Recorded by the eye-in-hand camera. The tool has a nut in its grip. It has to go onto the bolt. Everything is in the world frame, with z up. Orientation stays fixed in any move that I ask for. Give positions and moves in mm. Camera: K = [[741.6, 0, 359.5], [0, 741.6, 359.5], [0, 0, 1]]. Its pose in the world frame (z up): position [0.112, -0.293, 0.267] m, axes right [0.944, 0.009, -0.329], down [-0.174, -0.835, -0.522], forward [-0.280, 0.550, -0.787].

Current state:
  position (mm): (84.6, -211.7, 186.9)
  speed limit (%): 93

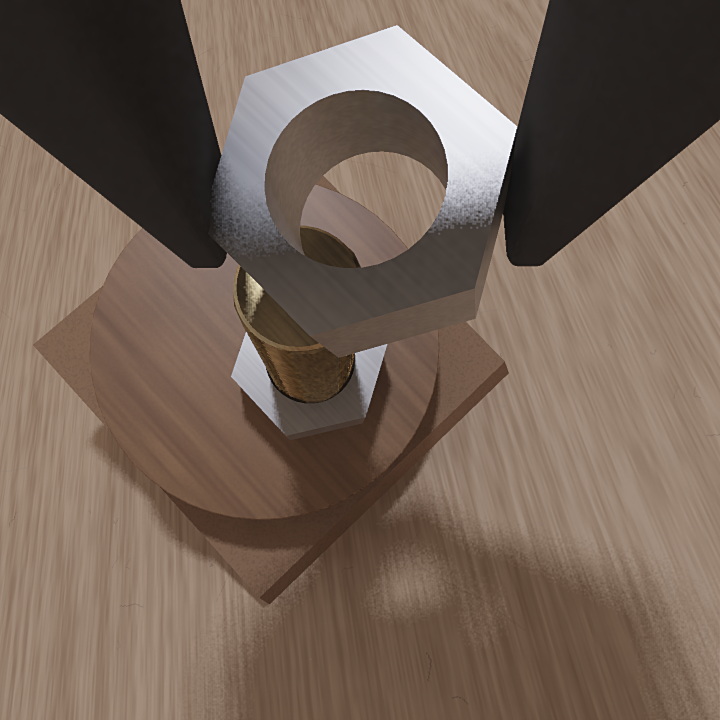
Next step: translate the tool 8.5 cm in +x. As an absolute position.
(169.6, -211.7, 186.9)

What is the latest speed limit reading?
93%
